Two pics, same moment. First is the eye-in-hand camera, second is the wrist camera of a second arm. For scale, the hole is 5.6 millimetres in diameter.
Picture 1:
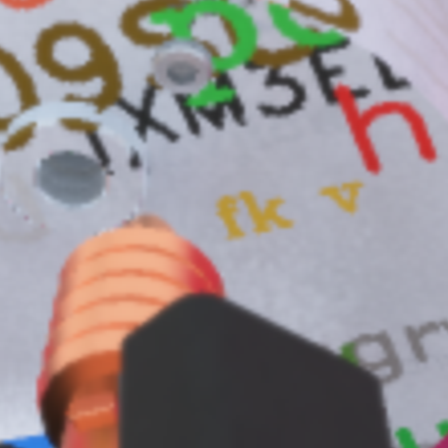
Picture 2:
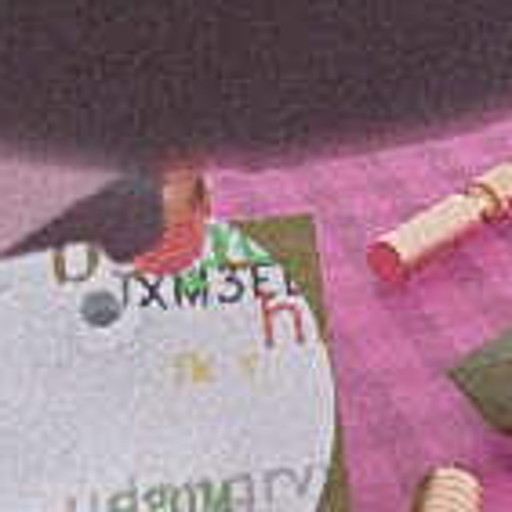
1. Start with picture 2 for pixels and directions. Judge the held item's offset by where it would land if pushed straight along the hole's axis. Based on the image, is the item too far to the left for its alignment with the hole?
No
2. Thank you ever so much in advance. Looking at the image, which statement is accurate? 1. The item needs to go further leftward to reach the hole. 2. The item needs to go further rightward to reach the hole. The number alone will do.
1
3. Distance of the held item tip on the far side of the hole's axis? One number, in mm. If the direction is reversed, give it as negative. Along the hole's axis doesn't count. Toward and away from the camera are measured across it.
0.9
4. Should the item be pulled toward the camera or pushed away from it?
pulled
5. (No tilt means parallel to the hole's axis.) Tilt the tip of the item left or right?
Right
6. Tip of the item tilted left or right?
Left
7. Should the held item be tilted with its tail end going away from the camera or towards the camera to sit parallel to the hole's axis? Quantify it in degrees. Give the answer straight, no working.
towards, 7 degrees
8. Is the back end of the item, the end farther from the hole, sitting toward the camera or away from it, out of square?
Away from it
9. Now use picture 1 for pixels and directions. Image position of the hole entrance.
(70, 180)
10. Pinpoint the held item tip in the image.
(149, 228)
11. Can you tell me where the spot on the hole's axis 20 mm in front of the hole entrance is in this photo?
(32, 373)
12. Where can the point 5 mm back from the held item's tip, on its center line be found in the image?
(144, 270)
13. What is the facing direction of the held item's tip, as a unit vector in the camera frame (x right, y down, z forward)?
[0.16, -0.39, 0.91]
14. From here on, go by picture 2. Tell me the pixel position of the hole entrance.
(101, 308)
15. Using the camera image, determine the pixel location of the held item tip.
(158, 266)
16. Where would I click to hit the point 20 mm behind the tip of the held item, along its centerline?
(162, 188)
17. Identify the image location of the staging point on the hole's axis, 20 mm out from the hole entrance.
(90, 256)
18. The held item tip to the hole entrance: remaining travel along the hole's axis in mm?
9.6 mm
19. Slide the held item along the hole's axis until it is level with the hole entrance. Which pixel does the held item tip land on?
(161, 291)
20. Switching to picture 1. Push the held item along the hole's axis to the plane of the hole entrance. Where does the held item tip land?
(160, 143)
